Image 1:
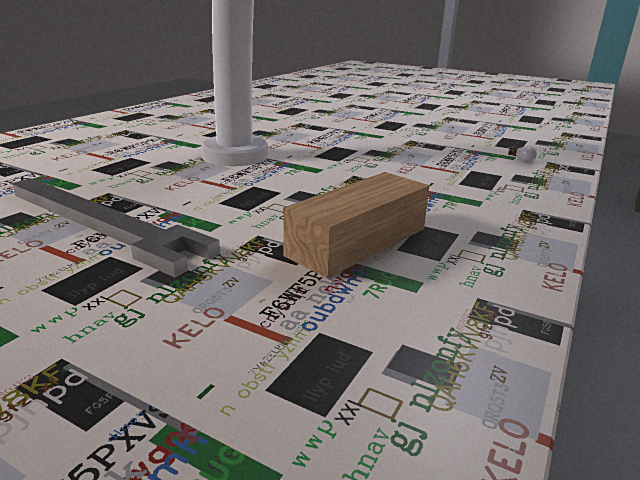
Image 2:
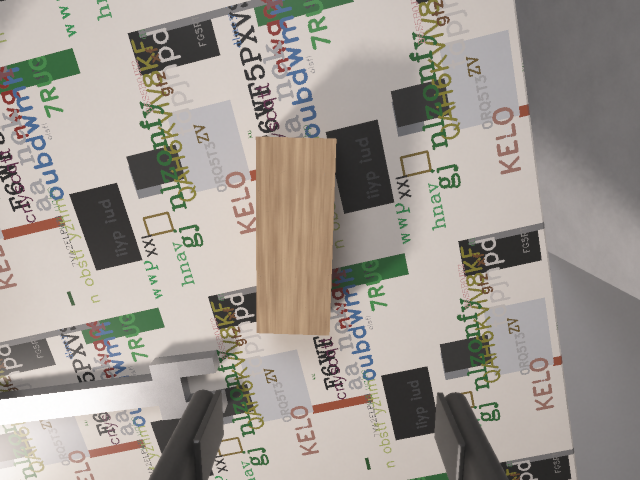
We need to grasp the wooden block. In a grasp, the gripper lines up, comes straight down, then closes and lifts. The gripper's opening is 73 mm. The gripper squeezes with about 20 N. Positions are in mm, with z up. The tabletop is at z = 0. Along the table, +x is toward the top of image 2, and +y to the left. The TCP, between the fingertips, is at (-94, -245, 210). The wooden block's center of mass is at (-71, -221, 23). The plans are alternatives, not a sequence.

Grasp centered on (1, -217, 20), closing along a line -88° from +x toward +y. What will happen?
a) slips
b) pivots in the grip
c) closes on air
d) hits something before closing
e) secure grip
e

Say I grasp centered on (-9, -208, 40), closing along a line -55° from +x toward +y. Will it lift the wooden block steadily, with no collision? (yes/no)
no

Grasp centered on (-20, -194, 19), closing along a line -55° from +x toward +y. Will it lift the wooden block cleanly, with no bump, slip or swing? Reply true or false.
false

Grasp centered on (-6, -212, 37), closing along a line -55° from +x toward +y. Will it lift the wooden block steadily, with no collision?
No.

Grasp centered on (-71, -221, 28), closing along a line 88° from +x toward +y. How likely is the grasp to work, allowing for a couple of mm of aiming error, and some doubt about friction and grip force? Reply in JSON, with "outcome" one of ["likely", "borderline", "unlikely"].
{"outcome": "likely"}

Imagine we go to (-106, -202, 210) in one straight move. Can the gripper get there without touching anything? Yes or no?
Yes
